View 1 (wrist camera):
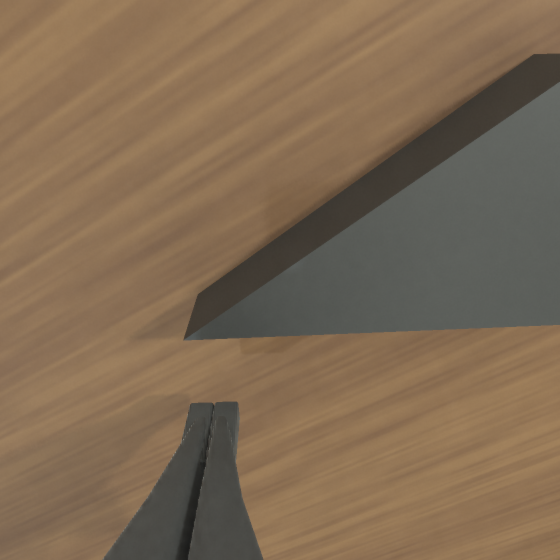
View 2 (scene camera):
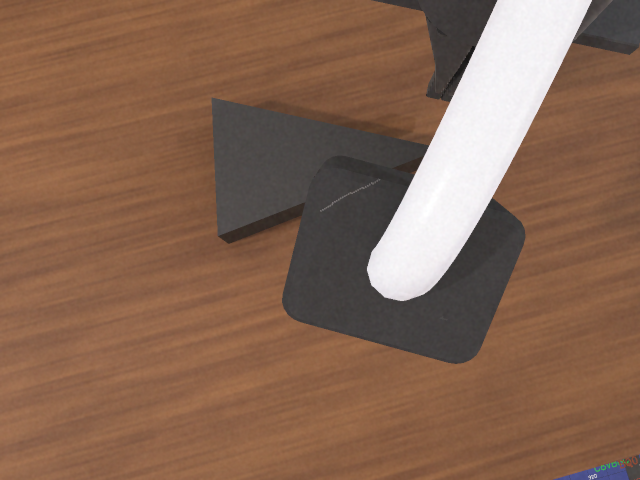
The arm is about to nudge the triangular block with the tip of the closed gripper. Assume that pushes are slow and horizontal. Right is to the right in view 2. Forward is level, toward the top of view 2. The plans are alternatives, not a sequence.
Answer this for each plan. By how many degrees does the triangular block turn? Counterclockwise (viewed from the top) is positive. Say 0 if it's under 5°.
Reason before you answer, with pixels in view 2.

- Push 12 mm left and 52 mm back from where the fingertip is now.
Center of mass: (292, 167)
Path: (441, 92) to (422, 188)
Looking along the push, its line passes 68 mm left of the center of mass.
Pushing on the left turns it clockwise.
Answer: -18

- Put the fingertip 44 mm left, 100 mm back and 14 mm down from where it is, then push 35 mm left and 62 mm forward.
Center of mass: (292, 167)
Path: (358, 284) to (293, 170)
The line of the push goes through the center of mass.
That leaves almost no lever to turn it.
Answer: 0

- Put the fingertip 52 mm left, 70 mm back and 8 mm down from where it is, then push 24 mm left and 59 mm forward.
Center of mass: (292, 167)
Path: (343, 226) to (298, 119)
Looking along the push, its line passes 13 mm right of the center of mass.
Pushing on the right turns it counterclockwise.
Answer: 50
